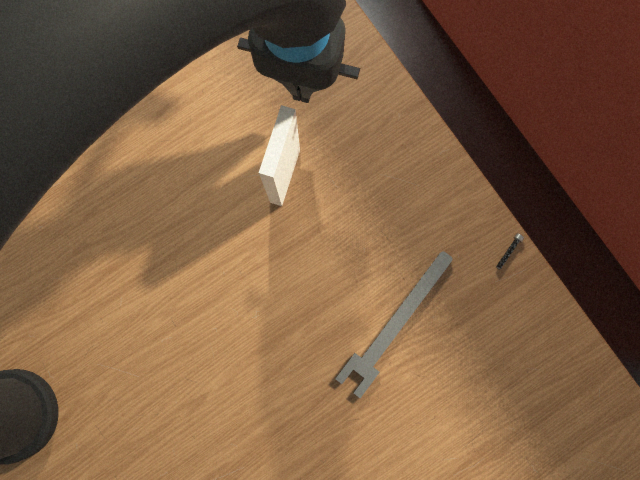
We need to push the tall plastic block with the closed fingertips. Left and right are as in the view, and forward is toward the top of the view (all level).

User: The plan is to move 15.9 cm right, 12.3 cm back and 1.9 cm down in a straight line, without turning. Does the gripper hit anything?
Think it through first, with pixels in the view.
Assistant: Path of the gripper's tip: (301, 96) to (462, 223)
Height above the table: 5.1 cm to 3.2 cm
Nothing is in the way.
Answer: No.
